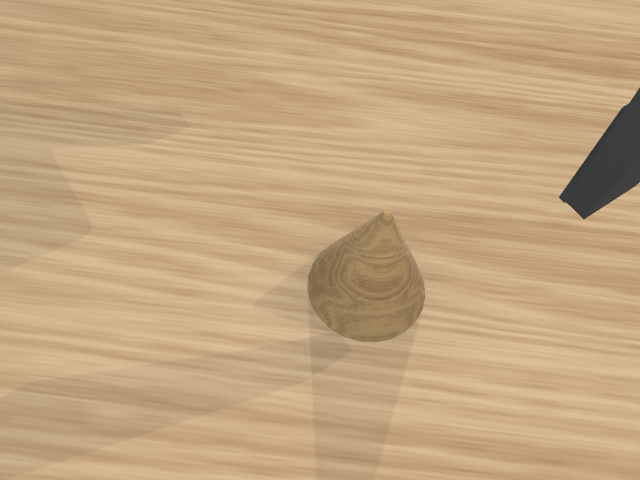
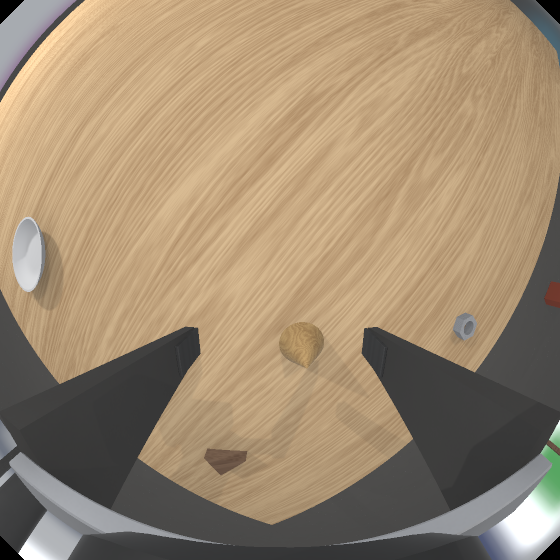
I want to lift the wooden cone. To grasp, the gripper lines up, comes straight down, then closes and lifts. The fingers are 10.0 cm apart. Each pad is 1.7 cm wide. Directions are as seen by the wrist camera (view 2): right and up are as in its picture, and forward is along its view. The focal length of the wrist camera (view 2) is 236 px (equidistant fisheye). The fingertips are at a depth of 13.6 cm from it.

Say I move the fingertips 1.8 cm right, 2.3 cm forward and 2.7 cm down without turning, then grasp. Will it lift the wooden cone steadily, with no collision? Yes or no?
No
